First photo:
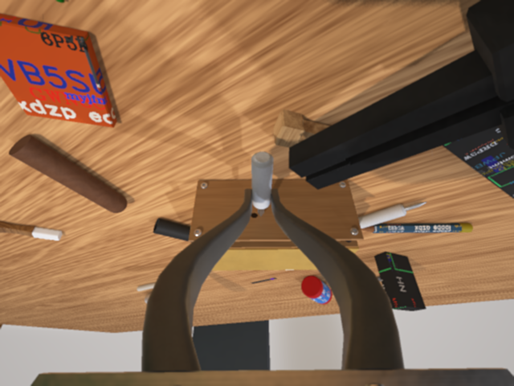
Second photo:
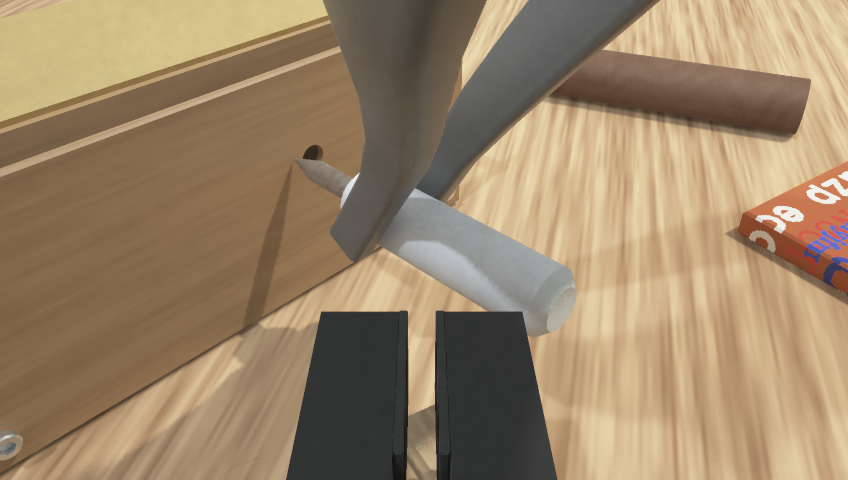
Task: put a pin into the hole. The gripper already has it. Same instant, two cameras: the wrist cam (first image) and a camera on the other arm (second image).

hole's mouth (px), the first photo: [254, 214]
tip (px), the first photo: [260, 216]
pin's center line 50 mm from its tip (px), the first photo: [262, 168]
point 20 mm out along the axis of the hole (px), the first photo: [254, 199]
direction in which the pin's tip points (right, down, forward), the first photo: [0.00, 0.56, 0.83]
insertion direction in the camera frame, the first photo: [0.00, 0.56, 0.83]
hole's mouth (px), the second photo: [313, 157]
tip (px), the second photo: [295, 159]
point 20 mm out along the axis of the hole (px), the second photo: [386, 197]
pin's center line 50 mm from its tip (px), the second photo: [511, 280]
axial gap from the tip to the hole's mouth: 0.7 mm
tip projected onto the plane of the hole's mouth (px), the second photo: [293, 158]
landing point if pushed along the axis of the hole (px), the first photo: [260, 216]

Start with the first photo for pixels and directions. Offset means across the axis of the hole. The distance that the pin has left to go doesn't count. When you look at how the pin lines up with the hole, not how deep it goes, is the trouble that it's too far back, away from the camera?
No

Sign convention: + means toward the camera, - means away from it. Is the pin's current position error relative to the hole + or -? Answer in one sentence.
The error is +.

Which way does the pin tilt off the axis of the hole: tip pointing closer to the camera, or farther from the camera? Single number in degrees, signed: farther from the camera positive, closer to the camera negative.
0
